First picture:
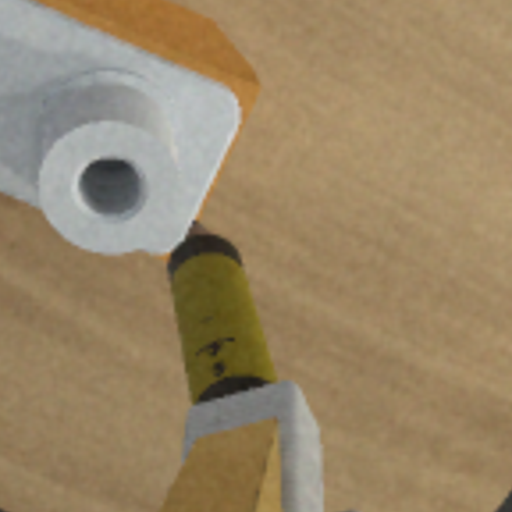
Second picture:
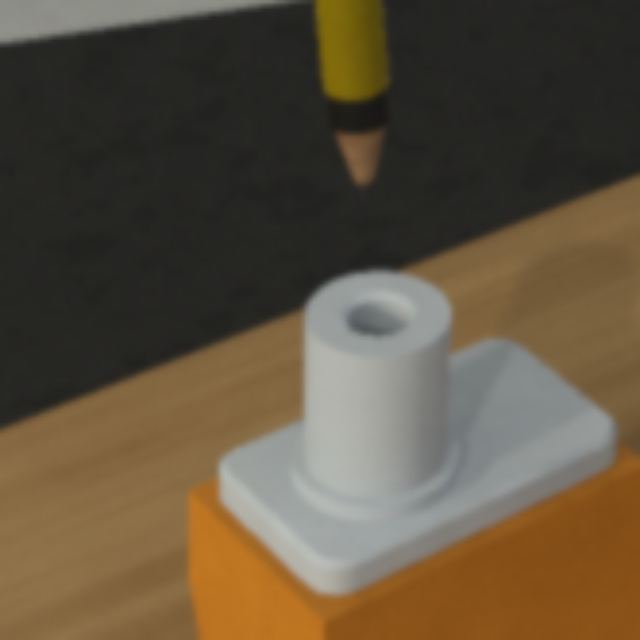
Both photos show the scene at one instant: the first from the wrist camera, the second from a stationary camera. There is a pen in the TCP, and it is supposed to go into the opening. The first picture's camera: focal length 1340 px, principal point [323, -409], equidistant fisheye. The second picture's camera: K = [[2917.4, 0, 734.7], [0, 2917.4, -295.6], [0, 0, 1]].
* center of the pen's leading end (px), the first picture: [194, 223]
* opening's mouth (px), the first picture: [109, 188]
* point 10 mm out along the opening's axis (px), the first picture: [110, 209]
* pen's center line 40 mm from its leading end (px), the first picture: [230, 374]
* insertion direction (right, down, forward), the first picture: [-0.15, 0.13, 0.98]
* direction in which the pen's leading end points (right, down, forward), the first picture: [-0.18, 0.04, 0.98]
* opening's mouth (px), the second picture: [378, 313]
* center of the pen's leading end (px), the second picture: [366, 198]
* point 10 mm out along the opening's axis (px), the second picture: [379, 257]
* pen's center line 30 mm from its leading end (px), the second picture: [350, 13]
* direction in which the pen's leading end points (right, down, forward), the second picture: [0.03, 0.92, 0.38]
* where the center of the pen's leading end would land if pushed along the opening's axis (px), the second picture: [363, 360]
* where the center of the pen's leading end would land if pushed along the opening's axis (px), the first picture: [183, 163]
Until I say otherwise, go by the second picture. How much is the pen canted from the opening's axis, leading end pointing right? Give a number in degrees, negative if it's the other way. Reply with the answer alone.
5
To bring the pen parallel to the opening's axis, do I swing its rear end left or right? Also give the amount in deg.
right, 5°
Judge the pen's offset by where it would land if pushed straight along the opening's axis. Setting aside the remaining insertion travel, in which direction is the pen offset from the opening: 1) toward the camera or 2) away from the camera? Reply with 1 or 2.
1
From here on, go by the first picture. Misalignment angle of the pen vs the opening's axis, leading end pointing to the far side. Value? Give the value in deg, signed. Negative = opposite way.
-5
